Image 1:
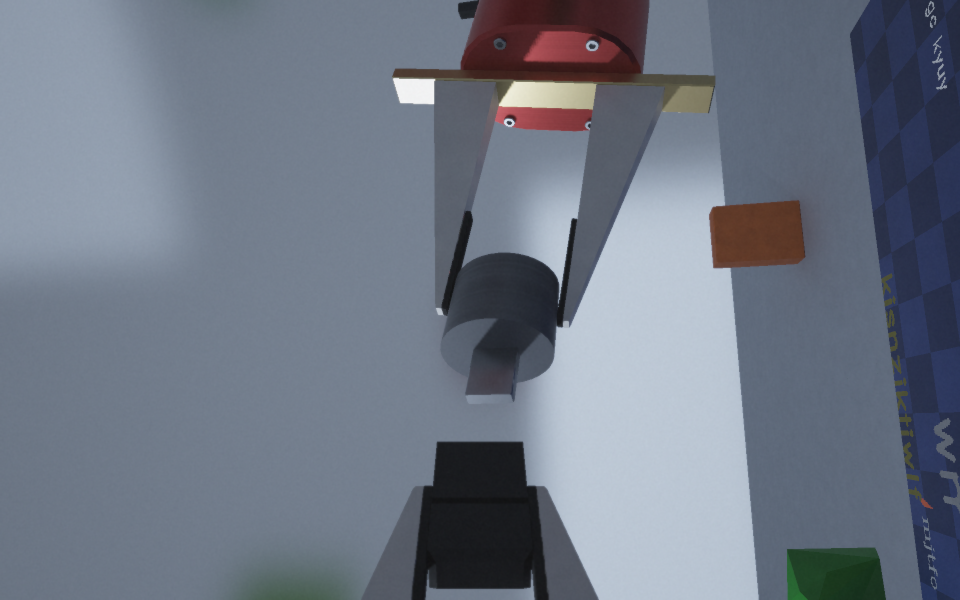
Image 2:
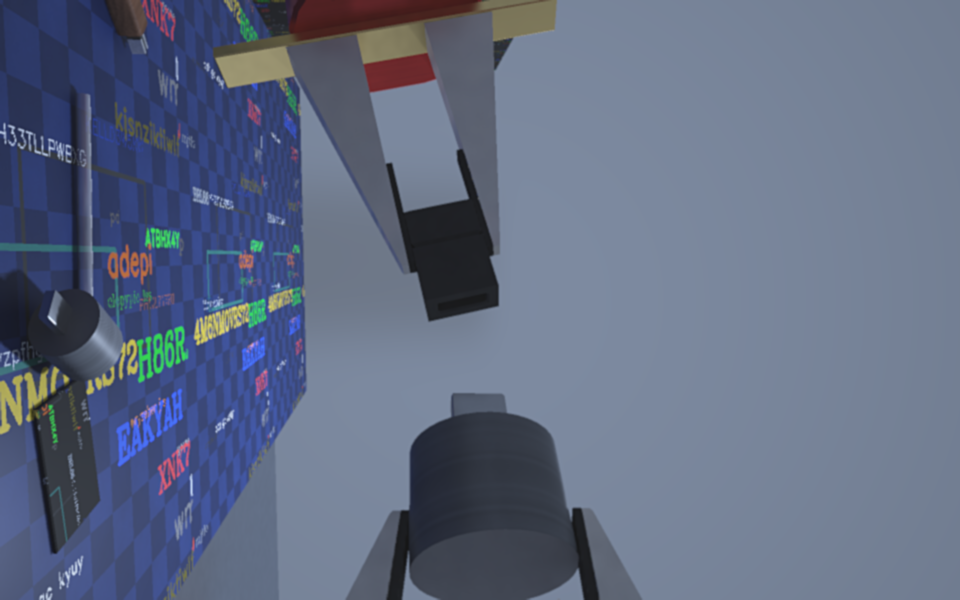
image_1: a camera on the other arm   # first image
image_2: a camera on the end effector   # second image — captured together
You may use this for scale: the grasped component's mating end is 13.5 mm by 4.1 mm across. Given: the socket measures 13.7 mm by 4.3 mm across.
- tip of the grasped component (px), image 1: [489, 399]
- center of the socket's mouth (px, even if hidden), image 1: [479, 459]
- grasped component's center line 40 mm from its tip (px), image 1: [505, 297]
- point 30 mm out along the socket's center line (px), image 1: [479, 386]
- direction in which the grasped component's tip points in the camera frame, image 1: [-0.14, 0.70, -0.70]
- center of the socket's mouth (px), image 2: [462, 303]
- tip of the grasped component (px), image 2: [477, 398]
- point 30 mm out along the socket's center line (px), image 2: [489, 403]
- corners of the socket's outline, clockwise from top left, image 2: [437, 304], [487, 293], [487, 302], [438, 313]
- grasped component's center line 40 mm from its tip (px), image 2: [492, 545]
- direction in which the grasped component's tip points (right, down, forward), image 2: [-0.08, -0.63, 0.77]
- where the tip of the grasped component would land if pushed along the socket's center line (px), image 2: [454, 309]
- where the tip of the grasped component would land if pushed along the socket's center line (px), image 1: [490, 466]
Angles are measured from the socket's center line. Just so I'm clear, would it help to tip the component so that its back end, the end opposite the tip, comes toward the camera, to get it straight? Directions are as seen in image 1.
No
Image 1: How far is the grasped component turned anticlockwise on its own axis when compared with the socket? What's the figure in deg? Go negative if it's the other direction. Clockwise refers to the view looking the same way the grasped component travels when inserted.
-11.0
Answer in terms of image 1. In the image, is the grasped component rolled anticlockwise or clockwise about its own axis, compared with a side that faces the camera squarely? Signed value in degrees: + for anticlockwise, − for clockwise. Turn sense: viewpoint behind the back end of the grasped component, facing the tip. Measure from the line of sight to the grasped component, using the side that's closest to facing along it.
-17.0
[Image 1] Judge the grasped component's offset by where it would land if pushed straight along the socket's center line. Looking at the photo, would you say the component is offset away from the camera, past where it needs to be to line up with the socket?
Yes
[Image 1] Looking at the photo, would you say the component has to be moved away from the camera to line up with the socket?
No
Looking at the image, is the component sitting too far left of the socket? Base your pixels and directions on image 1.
No
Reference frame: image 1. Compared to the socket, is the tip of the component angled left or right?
Left.
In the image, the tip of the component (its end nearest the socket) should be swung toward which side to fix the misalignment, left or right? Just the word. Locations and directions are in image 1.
right
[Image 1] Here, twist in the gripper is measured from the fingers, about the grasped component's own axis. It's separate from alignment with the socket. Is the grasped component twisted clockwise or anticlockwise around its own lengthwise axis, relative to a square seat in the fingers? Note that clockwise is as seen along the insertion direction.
clockwise
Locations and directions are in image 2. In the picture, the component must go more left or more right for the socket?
More right
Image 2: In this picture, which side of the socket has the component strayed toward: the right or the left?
It has strayed toward the left.
